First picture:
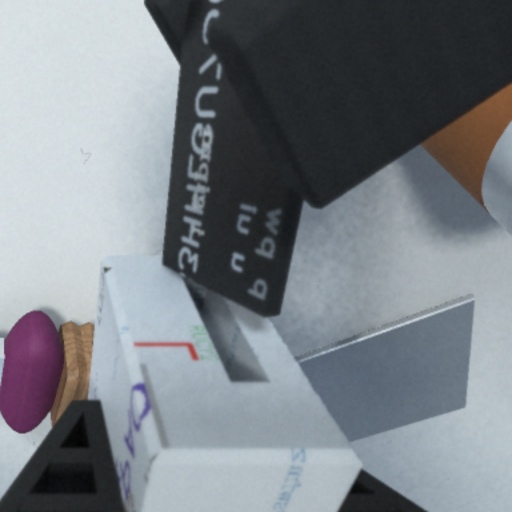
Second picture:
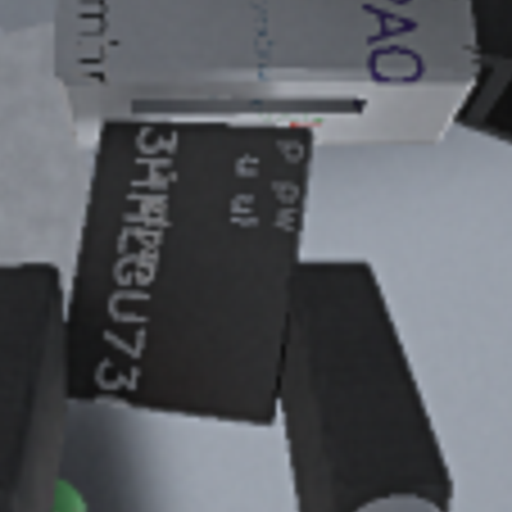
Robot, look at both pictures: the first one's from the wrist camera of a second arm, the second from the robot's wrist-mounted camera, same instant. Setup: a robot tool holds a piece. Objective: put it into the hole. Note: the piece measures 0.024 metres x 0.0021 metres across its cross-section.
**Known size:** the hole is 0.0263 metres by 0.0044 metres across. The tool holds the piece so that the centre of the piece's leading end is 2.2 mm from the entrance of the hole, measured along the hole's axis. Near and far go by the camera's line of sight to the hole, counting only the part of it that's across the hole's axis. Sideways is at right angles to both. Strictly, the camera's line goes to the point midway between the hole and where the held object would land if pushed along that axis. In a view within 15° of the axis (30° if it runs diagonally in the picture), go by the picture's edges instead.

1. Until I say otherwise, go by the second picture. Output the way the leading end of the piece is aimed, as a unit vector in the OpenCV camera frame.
[0.17, -0.97, 0.14]
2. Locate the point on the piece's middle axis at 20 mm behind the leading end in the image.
[178, 300]
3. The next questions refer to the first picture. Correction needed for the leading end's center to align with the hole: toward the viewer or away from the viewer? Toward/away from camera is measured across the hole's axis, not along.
toward
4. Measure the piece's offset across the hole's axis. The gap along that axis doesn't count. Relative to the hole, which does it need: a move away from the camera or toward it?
toward
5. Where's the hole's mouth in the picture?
[218, 320]
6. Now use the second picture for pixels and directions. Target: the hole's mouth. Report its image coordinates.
[248, 106]
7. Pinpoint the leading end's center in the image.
[206, 125]
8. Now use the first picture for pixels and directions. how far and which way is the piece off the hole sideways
2 mm left
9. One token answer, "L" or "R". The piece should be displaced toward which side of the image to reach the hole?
R
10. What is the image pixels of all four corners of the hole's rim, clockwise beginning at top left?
[179, 274], [210, 274], [270, 382], [230, 382]
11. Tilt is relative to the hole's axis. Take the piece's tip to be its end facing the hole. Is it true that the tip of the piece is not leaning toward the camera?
No
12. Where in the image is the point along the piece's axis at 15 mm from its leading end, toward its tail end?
[230, 164]
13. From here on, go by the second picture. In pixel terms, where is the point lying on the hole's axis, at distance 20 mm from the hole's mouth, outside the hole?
[255, 280]
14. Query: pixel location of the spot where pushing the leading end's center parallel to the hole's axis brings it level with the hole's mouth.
[205, 107]
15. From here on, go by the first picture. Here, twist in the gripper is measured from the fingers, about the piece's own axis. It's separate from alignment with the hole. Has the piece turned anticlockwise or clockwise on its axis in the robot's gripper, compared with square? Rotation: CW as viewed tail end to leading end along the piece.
anticlockwise
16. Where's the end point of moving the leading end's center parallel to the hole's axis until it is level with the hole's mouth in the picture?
[209, 302]
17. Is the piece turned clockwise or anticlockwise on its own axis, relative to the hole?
anticlockwise
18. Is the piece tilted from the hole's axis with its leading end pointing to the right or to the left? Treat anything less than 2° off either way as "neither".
right
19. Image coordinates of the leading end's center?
[212, 287]
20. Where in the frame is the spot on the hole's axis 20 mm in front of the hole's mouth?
[261, 155]
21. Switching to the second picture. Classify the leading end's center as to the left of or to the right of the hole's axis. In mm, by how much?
5 mm left
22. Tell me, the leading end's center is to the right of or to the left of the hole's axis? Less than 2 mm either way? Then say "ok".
left
